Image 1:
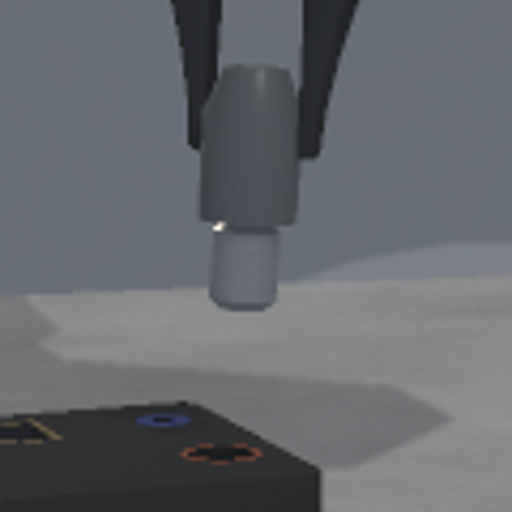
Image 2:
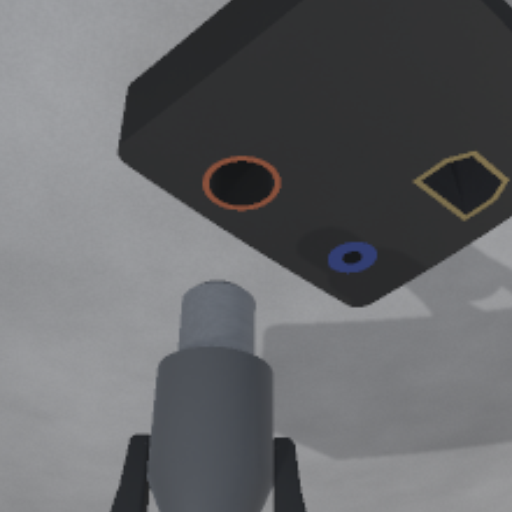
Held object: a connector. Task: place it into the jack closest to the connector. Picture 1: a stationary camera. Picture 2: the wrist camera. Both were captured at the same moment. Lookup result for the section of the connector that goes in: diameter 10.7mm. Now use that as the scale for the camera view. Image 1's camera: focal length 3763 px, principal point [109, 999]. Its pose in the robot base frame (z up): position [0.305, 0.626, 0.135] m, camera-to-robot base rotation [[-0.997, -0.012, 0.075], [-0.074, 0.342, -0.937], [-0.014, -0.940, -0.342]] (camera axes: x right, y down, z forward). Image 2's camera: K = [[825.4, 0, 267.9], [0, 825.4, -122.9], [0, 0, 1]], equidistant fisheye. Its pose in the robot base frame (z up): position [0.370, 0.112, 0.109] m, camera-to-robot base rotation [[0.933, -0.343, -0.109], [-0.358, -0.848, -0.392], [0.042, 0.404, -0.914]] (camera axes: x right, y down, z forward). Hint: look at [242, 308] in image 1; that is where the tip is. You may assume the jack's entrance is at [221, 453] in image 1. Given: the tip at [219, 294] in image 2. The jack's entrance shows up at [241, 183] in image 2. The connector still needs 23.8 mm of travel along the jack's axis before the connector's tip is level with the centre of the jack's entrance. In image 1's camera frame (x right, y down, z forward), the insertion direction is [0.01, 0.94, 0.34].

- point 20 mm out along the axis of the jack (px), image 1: [220, 331]
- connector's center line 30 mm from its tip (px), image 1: [253, 117]
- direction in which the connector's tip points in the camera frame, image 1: [-0.05, 0.95, 0.31]
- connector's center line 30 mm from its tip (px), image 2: [210, 477]
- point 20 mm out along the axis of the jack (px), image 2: [244, 274]
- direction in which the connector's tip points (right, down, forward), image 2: [0.00, -0.46, 0.89]
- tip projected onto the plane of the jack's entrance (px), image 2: [219, 184]
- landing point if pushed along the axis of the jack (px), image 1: [242, 455]
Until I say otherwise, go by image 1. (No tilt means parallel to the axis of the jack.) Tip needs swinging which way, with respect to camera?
Away from the camera.
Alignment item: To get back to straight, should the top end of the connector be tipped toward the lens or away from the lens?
The top end should be tipped 2.1° toward the lens.
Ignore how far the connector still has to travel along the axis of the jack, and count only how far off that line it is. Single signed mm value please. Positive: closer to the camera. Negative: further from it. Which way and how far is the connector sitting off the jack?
1.6
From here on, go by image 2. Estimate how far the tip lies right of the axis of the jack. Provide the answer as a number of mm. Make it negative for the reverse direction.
-3.7
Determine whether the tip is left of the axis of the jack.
yes
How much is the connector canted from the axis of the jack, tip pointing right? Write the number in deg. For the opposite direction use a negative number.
2.3
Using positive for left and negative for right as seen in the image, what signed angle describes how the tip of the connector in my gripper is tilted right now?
-2.3°
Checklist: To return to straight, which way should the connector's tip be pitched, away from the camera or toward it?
The tip should be pitched 3.3° away from the camera.
